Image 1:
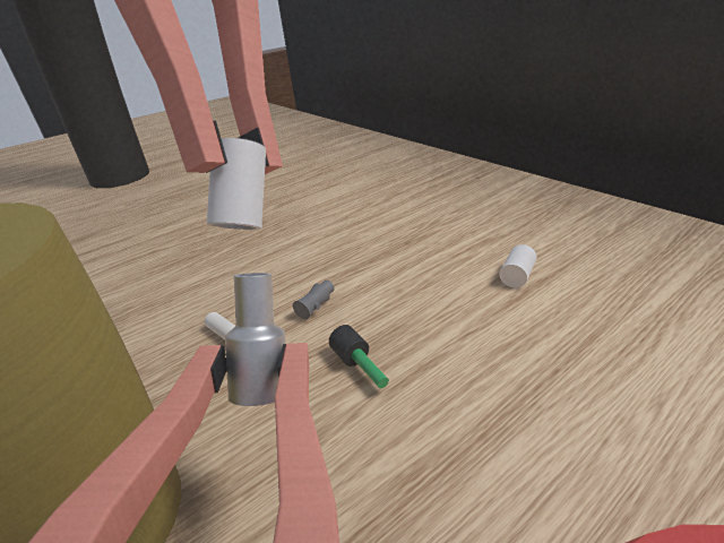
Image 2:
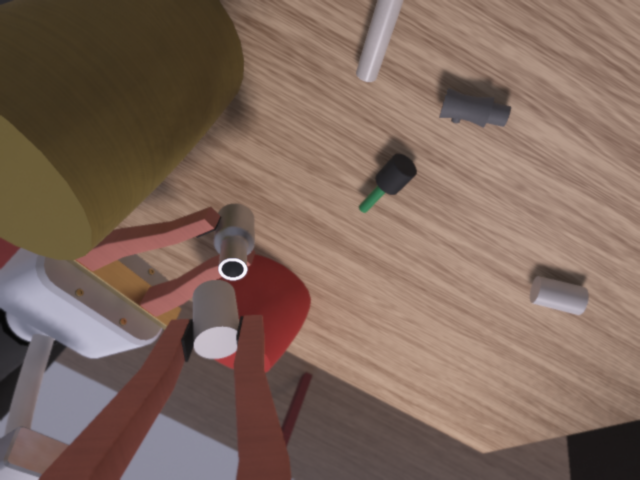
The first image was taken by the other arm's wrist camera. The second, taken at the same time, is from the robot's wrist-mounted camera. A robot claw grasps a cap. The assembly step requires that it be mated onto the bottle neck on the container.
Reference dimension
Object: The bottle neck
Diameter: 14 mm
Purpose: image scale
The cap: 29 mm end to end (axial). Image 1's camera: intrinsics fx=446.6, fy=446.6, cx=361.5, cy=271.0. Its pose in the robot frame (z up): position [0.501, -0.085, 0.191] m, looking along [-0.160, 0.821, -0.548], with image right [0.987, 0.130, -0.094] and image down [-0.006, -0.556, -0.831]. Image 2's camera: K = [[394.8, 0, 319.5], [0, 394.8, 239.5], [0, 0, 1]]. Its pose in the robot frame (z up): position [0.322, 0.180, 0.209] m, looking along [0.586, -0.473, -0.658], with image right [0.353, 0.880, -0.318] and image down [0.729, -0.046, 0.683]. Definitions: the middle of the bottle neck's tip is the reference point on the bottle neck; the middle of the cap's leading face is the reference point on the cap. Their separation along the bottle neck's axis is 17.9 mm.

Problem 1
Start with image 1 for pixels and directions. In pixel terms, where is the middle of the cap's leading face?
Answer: [234, 226]
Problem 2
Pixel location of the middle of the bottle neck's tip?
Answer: [252, 274]
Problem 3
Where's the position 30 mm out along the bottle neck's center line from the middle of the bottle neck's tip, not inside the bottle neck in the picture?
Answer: [249, 193]
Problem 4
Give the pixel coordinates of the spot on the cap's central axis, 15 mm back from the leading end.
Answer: [236, 185]
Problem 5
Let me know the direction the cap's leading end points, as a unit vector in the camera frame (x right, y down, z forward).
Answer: [-0.05, 1.00, -0.02]
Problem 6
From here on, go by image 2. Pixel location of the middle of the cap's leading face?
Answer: [214, 294]
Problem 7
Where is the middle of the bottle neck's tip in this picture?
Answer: [232, 269]
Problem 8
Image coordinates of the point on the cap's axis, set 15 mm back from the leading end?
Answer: [216, 318]
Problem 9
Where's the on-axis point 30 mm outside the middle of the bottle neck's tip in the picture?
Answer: [230, 312]
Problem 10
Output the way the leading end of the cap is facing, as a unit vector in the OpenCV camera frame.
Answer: [-0.27, -0.57, 0.78]
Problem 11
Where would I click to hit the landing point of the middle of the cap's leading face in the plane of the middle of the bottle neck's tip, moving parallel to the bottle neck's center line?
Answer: [216, 270]
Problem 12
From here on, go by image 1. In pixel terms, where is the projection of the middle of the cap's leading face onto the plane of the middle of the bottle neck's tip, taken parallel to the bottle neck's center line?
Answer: [236, 276]
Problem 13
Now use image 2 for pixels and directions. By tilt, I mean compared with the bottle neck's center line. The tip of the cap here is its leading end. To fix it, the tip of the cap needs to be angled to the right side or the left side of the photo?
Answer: It needs to be angled to the right side.
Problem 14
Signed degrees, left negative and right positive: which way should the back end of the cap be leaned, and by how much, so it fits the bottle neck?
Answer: -7°
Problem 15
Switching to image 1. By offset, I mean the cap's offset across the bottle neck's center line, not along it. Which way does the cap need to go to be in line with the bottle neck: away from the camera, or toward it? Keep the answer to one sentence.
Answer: It needs to go away from the camera.
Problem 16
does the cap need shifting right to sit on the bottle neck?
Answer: yes
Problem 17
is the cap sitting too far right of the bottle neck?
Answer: no
